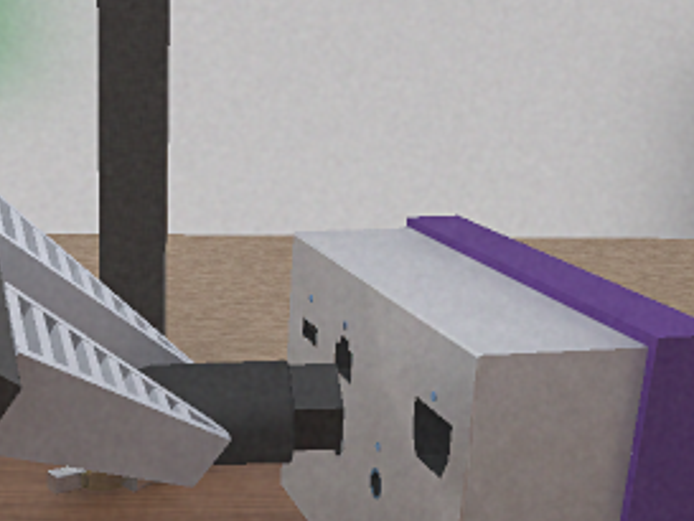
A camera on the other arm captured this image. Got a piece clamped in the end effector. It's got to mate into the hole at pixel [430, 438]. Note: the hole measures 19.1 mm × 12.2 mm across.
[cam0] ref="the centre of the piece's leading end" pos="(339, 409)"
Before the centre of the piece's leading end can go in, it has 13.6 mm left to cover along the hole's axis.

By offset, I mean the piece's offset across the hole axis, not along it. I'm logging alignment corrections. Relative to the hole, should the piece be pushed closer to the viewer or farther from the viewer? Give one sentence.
It should be pushed closer to the viewer.
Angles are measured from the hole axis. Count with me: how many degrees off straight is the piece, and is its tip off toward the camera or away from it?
13 degrees, toward the camera.
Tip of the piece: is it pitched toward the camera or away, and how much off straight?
Toward, 13°
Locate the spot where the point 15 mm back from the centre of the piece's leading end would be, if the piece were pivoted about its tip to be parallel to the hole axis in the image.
(270, 412)
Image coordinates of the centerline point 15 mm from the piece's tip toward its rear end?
(267, 411)
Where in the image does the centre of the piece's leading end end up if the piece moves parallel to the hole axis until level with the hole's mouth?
(401, 405)
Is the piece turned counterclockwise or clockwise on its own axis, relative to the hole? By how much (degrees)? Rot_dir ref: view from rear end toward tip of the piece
12° clockwise
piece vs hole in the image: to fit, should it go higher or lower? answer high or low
low
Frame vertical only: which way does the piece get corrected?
Toward the bottom
